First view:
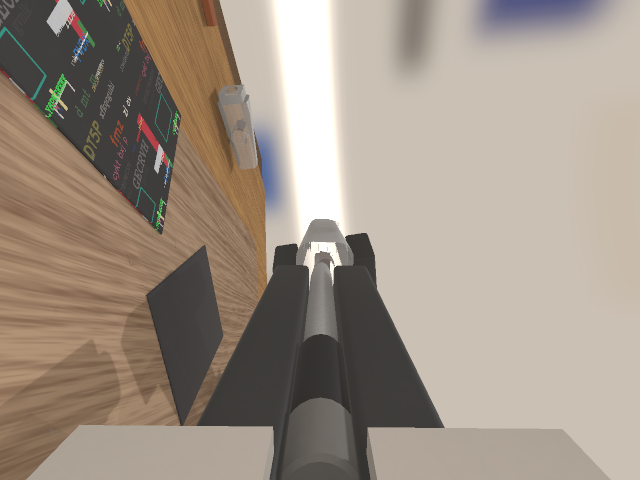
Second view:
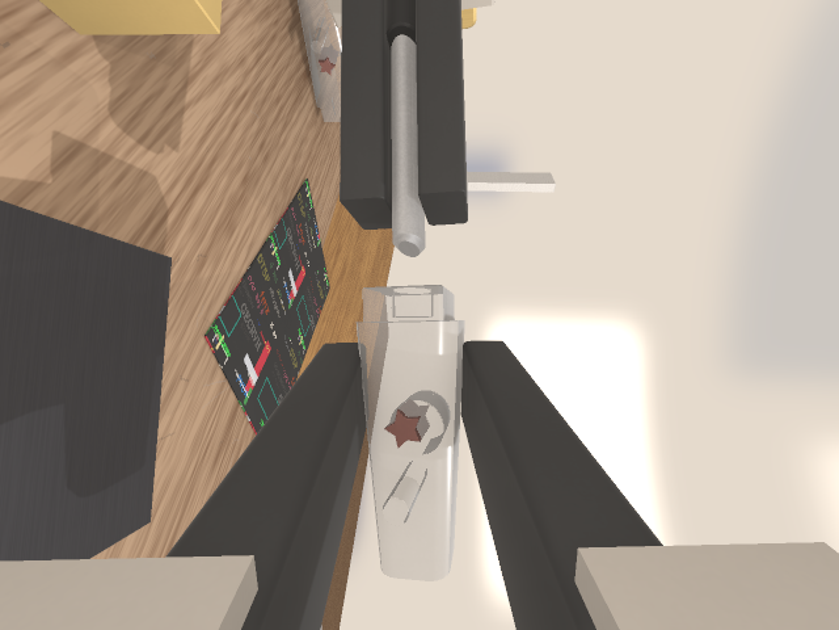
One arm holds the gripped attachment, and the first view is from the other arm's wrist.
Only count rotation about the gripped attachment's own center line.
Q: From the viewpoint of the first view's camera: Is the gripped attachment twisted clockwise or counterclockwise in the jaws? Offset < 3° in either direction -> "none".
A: Clockwise
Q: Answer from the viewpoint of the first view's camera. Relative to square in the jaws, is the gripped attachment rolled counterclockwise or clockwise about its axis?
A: Clockwise
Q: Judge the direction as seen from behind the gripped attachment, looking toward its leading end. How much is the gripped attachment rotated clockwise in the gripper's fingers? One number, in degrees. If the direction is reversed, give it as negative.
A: -11
